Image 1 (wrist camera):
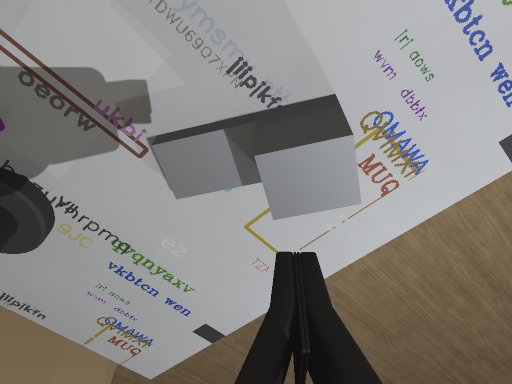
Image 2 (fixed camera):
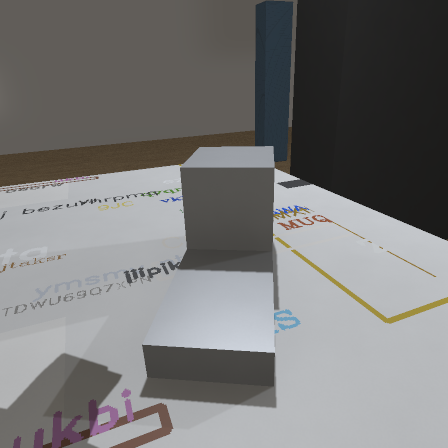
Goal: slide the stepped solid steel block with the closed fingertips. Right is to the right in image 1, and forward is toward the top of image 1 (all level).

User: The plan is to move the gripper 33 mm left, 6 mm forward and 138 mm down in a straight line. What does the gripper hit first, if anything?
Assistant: Nothing
